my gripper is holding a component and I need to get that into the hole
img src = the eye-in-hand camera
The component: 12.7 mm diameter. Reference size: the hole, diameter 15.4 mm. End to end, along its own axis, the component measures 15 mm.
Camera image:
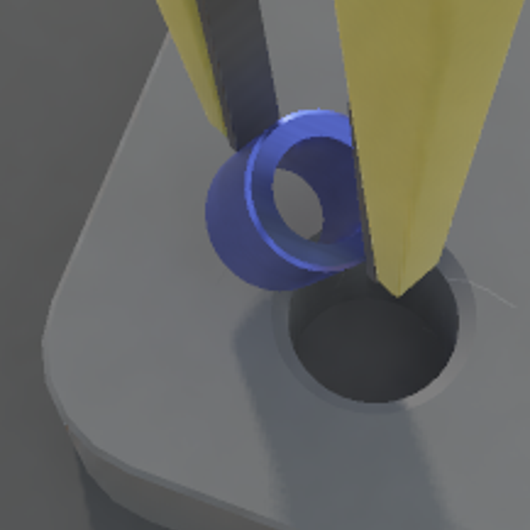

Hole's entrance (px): (374, 315)
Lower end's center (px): (276, 217)
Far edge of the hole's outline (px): (375, 233)
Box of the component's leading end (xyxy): [205, 143, 346, 291]
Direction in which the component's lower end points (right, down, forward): [-0.35, -0.09, 0.93]
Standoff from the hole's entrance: 3 mm
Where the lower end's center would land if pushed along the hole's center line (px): (277, 232)

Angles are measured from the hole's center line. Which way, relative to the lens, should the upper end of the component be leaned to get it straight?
Away from the lens

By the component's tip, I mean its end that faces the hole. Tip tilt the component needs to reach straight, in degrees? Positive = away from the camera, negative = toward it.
-14°

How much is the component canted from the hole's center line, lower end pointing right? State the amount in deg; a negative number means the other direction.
-16

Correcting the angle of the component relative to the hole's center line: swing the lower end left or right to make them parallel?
Right

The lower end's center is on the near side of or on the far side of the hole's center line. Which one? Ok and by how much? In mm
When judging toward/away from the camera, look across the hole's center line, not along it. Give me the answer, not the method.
Far side, 7 mm

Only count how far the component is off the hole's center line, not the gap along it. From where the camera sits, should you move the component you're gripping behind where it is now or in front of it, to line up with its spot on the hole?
In front

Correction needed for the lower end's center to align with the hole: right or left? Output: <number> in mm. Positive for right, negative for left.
9
